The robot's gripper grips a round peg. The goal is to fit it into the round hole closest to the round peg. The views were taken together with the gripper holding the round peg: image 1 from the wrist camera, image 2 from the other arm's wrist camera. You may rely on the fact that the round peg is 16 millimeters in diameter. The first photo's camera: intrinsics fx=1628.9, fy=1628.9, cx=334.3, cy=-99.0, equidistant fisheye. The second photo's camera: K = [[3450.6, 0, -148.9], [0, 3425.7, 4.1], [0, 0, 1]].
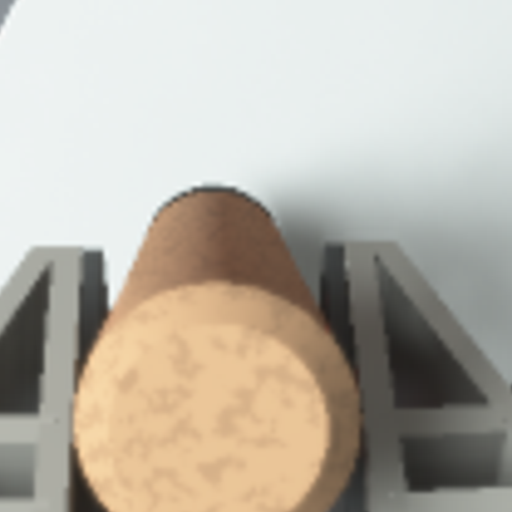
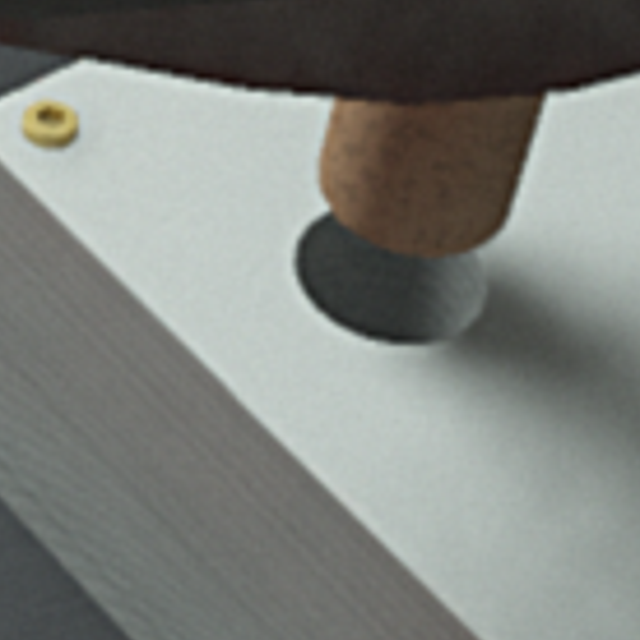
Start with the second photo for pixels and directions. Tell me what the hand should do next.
It's lined up and straight, so slide it straight in.
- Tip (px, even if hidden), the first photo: [213, 262]
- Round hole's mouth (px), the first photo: [213, 255]
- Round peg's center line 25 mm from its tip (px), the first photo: [214, 290]
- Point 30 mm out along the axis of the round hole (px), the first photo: [213, 284]
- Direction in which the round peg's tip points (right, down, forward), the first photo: [-0.08, 0.12, 0.99]
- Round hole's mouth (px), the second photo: [390, 272]
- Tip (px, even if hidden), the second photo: [410, 200]
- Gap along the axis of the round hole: 8.8 mm
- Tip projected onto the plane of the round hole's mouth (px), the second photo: [390, 272]
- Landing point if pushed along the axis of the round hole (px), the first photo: [213, 255]
